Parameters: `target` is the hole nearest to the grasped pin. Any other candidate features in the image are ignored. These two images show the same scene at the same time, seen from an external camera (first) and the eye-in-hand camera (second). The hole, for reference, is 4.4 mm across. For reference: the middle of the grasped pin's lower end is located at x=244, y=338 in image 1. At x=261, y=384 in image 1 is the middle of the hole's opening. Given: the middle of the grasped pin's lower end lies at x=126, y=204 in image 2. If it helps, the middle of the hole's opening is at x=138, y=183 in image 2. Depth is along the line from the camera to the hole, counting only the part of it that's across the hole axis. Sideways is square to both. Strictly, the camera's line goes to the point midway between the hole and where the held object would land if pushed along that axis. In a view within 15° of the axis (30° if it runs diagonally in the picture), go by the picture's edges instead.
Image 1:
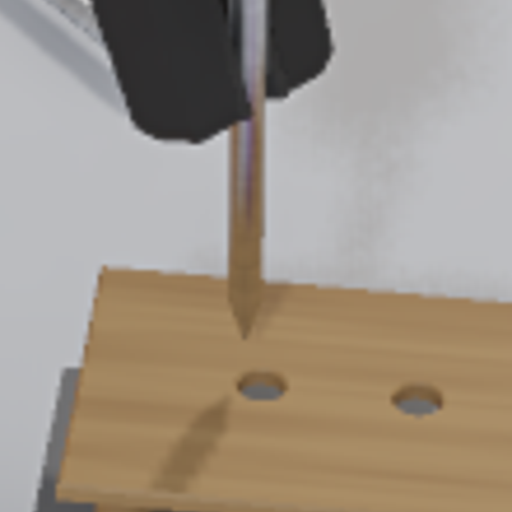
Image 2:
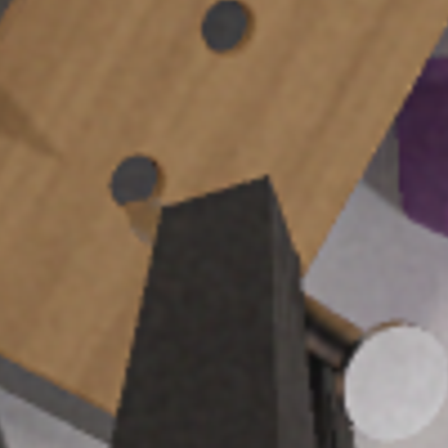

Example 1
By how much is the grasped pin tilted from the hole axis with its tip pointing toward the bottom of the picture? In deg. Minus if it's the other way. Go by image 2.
-1

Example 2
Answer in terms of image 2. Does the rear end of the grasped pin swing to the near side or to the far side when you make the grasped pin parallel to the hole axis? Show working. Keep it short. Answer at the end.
If it were straight, the grasped pin would be seen about 23° from end-on
It's seen about 26° from end-on
Its rear end leans 26 - 23 = 3° to the far side, so its tip points to the near side
Answer: near side

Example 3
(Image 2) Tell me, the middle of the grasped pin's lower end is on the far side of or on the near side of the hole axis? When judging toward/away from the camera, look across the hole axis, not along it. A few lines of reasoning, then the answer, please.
Image 2: tip at x=126, y=204, hole at x=138, y=183
Image 1: tip at x=244, y=338, hole at x=261, y=384
Let g be the gap along the axis, d the offset away from image 2's camera, and s the offset downward in image 2
s ≈ 1.8 mm
In image 2 it looks 0.0 mm out along the axis: 0.4 g + 0.92 d - 0.01 s = 0.0
In image 1 it looks 4.0 mm out along the axis: 0.79 g - 0.61 d + 0.04 s = 4.0
Solving: g = 3.7 mm, d = -1.6 mm
Answer: near side

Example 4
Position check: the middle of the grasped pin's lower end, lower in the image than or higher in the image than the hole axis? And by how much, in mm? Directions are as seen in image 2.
lower, 1.8 mm

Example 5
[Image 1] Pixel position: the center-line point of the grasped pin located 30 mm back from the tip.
x=248, y=70

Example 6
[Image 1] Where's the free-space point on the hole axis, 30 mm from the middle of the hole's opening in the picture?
x=274, y=111

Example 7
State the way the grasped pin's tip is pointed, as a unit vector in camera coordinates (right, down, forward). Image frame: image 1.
[0.02, 0.79, 0.62]

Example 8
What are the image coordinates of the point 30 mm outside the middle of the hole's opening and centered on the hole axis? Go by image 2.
x=295, y=271

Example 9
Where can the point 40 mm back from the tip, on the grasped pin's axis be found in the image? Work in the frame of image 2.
x=362, y=360

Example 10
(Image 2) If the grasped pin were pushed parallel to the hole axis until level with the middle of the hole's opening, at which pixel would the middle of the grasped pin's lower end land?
x=110, y=194

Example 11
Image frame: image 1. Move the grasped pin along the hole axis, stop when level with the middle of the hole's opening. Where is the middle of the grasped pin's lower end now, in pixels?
x=243, y=371

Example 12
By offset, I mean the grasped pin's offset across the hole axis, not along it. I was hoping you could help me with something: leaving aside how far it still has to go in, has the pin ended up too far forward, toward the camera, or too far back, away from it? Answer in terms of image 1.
back

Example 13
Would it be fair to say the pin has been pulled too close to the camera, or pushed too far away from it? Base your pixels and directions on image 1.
pushed

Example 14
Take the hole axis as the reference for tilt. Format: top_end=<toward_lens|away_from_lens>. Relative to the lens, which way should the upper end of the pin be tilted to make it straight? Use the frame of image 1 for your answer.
top_end=away_from_lens

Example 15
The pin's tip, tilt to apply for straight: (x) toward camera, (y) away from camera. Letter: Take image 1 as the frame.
x
